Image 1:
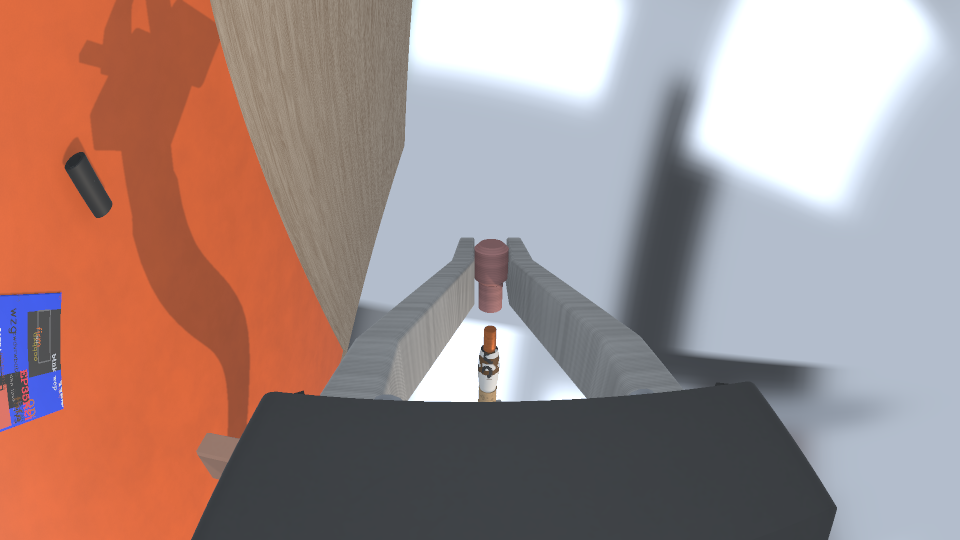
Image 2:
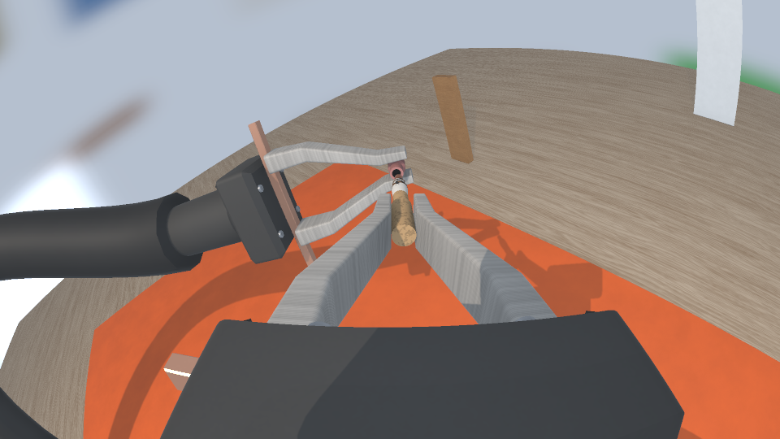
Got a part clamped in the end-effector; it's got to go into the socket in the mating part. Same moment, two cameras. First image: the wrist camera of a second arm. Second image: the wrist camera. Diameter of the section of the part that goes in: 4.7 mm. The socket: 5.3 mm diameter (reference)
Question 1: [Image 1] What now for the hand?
Move the part 1.3 mm closer to the camera. Then push it straight in.
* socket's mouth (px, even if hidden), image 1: (490, 306)
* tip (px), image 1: (490, 329)
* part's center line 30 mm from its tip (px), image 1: (487, 387)
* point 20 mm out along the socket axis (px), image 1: (489, 351)
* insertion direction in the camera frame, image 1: [0.00, -0.89, -0.45]
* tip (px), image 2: (398, 177)
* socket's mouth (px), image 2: (396, 173)
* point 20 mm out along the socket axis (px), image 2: (396, 184)
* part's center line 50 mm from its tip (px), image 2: (402, 214)
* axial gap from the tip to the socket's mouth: 10.5 mm
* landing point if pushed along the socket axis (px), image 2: (398, 172)
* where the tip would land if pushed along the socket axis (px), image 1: (491, 304)
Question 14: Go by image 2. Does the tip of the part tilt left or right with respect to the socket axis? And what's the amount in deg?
left, 1.4 degrees
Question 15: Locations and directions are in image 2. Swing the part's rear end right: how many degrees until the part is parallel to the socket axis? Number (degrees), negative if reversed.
-1.4
